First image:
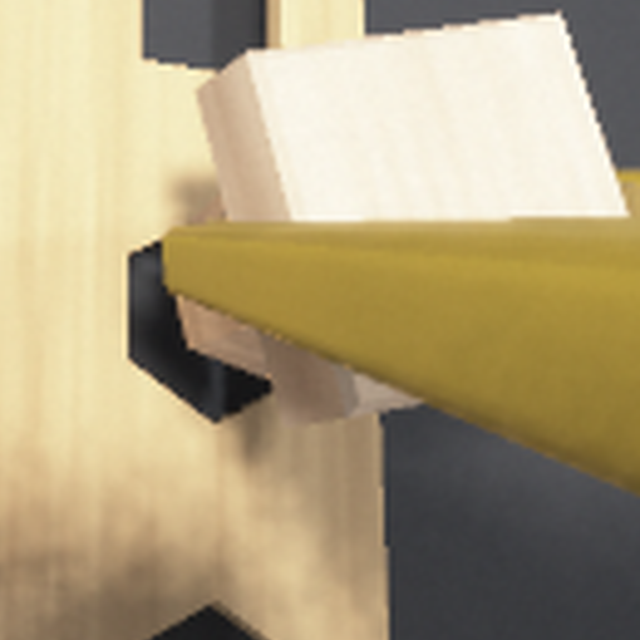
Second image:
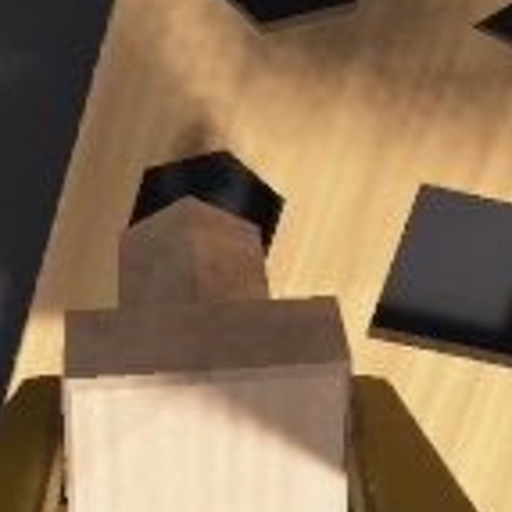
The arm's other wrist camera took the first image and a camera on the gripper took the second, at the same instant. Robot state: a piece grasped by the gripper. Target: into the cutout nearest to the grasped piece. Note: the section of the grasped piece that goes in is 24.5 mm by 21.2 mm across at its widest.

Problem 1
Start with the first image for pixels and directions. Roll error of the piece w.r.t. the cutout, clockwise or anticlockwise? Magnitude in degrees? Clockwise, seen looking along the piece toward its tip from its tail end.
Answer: Anticlockwise, 15°
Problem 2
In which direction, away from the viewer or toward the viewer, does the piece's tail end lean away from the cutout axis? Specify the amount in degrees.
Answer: Toward, 3°
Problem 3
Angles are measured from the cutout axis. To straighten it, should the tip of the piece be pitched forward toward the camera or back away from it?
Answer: The tip should be pitched forward toward the camera.
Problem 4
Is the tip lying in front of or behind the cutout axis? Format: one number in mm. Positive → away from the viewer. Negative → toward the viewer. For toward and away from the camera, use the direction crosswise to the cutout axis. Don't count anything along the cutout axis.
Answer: 3
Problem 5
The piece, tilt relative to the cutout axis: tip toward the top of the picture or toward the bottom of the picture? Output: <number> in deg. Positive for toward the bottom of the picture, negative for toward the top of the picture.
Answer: 1
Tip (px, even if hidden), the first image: [252, 284]
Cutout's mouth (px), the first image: [214, 317]
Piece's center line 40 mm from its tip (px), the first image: [458, 204]
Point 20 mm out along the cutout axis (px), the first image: [308, 288]
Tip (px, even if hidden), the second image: [187, 259]
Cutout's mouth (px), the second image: [204, 219]
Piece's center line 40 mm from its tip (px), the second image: [208, 484]
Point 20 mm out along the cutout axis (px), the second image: [206, 311]
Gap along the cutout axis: 6 mm
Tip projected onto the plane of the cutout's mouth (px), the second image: [187, 234]
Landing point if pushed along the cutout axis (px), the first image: [227, 292]
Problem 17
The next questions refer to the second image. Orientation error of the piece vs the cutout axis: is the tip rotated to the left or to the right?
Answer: Left
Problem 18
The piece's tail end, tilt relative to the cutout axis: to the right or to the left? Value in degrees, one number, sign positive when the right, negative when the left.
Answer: 3
